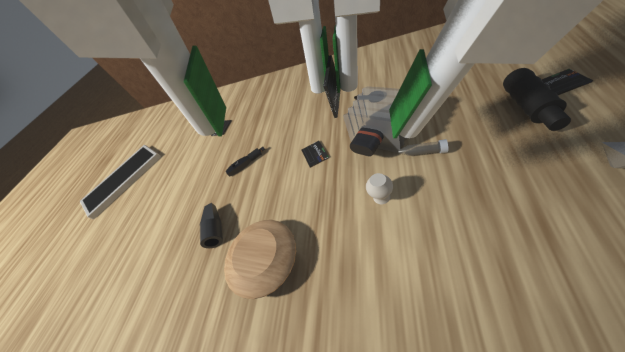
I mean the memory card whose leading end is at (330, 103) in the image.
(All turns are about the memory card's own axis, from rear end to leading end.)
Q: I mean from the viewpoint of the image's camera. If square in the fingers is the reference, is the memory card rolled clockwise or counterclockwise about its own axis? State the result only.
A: counterclockwise
